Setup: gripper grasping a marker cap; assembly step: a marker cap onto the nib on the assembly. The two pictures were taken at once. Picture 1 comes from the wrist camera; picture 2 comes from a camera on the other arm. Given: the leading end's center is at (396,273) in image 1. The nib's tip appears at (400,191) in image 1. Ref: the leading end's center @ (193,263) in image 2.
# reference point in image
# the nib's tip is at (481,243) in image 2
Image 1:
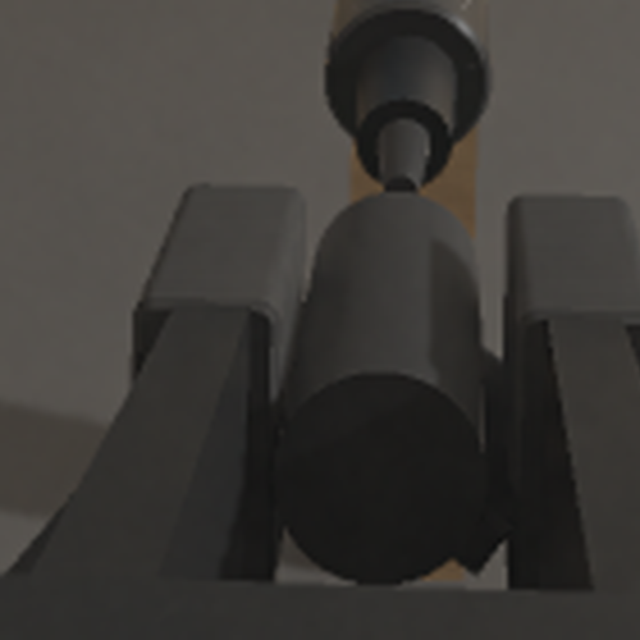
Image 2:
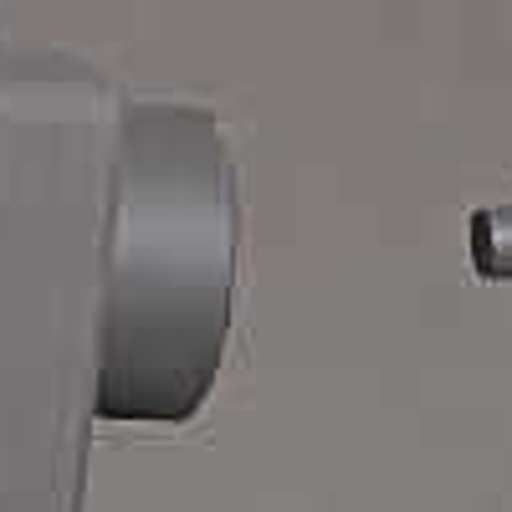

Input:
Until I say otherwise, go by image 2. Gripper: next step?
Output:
Tilt the marker cap's rear end 8.5 degrees toward the bottom of the picture, pivoting on its leading end. Then slide it straight on.
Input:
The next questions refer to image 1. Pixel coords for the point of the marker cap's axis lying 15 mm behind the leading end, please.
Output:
(388,369)
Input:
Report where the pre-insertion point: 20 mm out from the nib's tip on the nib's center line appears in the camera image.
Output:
(392,340)
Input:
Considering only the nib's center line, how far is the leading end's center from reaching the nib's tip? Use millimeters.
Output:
12.1 mm
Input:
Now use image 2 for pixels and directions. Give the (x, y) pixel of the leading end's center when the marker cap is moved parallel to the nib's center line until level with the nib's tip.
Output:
(481,237)
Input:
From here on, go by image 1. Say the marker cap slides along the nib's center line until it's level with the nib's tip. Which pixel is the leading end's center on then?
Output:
(401,189)
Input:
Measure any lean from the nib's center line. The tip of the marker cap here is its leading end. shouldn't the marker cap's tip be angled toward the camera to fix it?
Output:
yes
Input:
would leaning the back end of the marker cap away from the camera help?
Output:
yes
